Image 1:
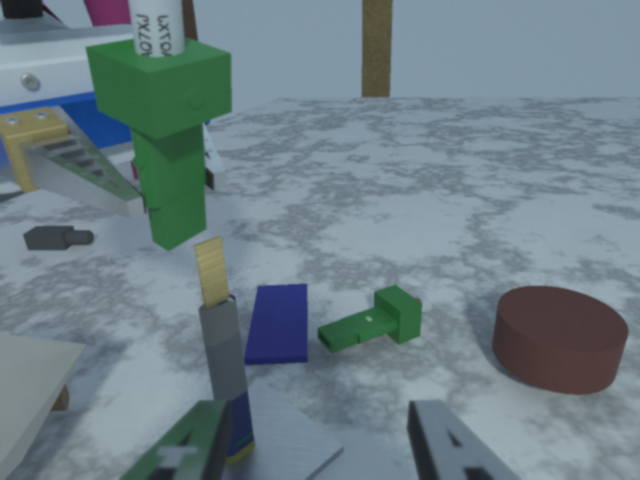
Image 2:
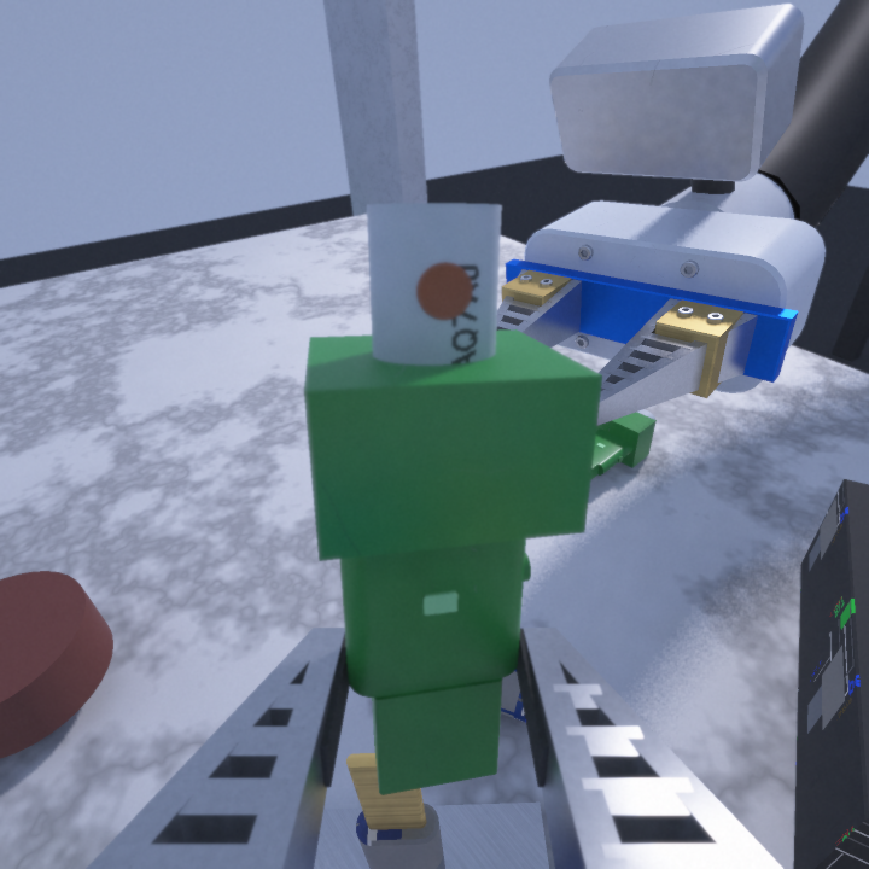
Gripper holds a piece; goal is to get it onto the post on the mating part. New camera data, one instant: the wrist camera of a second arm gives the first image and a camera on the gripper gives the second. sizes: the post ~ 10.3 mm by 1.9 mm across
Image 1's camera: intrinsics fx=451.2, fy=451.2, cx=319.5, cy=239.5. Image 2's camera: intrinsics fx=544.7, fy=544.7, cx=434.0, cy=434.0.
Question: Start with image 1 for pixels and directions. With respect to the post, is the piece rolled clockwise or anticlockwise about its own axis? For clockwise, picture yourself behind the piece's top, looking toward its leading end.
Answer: Anticlockwise
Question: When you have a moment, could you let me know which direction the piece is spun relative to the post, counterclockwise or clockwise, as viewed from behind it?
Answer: Counterclockwise
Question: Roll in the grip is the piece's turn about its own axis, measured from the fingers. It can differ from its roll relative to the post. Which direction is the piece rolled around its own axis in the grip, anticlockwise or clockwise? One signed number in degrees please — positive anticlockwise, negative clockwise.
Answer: 11
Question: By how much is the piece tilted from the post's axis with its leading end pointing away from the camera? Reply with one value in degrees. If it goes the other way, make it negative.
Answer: 15
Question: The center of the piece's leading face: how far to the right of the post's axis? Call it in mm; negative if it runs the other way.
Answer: -8
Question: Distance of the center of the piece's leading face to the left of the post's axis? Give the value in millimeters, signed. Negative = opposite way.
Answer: 8
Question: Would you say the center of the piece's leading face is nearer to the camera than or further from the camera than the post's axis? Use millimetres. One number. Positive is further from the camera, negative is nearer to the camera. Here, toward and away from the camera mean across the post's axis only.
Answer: -2
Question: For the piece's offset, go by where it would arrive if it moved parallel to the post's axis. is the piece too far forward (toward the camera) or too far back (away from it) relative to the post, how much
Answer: too far forward, 2 mm
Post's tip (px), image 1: (207, 241)
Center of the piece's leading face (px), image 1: (180, 235)
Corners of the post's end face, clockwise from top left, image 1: (193, 245), (219, 235), (222, 237), (195, 246)
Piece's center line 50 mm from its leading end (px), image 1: (164, 81)
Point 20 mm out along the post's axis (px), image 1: (199, 183)
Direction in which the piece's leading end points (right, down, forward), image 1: [-0.10, 0.79, 0.61]
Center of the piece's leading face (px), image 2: (434, 759)
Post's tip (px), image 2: (380, 759)
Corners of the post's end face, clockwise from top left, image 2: (347, 753), (414, 751), (414, 765), (346, 767)
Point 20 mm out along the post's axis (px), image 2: (362, 687)
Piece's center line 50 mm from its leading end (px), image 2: (434, 423)
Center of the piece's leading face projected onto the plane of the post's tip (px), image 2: (436, 773)
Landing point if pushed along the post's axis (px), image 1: (182, 247)
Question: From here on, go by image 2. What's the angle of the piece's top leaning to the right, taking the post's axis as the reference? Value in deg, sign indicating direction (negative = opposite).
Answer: 7
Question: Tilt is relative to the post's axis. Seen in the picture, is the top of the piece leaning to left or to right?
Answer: right
